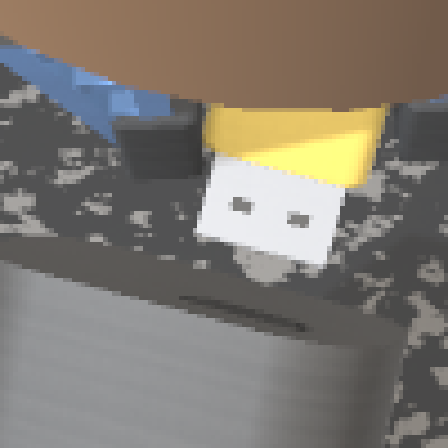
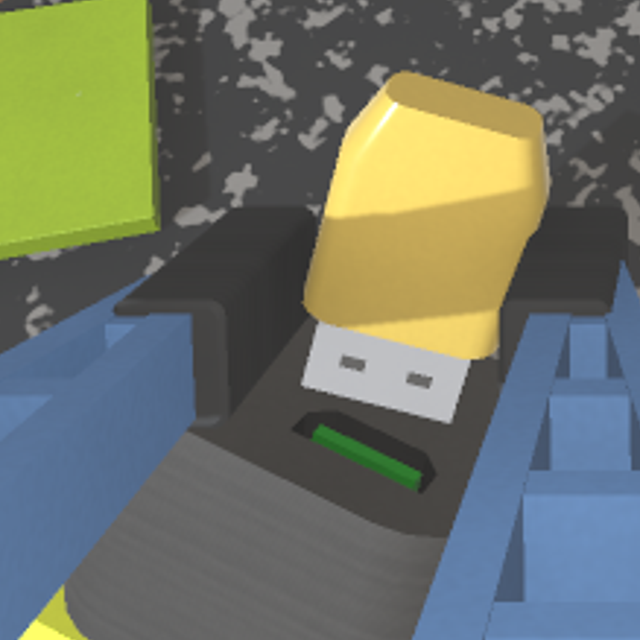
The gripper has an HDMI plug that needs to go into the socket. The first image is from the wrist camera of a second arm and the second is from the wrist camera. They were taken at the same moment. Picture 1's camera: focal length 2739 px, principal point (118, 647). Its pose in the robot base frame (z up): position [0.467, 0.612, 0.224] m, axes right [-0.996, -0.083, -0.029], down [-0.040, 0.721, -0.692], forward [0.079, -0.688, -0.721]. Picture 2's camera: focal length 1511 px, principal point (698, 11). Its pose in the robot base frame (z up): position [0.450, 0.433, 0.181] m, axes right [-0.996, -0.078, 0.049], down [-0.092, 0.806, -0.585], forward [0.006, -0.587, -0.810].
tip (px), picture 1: (259, 248)
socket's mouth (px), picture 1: (246, 312)
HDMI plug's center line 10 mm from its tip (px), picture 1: (284, 156)
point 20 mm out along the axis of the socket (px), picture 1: (284, 125)
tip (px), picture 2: (380, 390)
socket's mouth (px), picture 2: (368, 446)
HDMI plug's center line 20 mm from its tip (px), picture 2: (430, 221)
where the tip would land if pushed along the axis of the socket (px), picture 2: (368, 446)
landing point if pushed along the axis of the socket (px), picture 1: (246, 312)
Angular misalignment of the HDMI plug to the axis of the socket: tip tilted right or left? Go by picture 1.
left
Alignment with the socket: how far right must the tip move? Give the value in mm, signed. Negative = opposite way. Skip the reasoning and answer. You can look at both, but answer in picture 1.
0.0
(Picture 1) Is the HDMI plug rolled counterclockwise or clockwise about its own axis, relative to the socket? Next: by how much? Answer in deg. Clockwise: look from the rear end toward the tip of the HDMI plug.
20° counterclockwise
